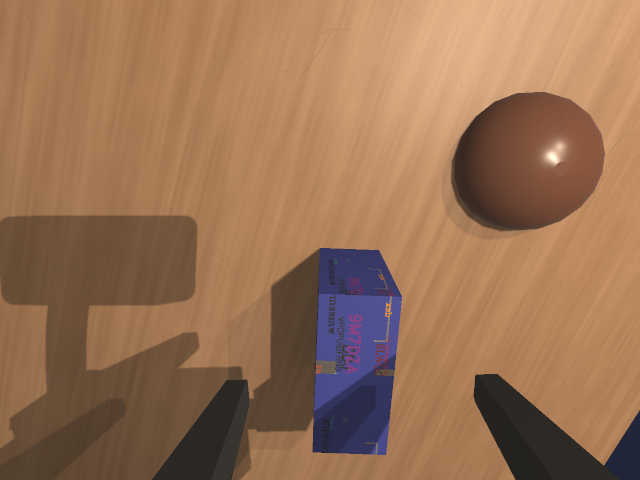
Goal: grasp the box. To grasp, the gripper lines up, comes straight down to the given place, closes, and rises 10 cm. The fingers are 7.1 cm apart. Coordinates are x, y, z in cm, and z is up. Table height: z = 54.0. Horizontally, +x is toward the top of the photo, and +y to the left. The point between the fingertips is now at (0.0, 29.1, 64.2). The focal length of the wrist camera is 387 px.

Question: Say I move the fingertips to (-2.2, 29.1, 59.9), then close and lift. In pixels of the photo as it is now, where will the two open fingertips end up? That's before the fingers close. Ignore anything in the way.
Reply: (269, 370) and (432, 367)

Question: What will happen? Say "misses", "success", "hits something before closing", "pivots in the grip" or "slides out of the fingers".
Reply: success

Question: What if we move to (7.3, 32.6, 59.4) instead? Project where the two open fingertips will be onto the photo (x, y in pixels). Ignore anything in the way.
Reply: (172, 147) and (356, 141)

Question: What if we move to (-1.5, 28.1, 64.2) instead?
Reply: (282, 428) and (501, 424)

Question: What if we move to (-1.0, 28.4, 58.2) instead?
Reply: (288, 327) and (439, 323)

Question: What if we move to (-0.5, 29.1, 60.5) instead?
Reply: (265, 342) and (438, 338)
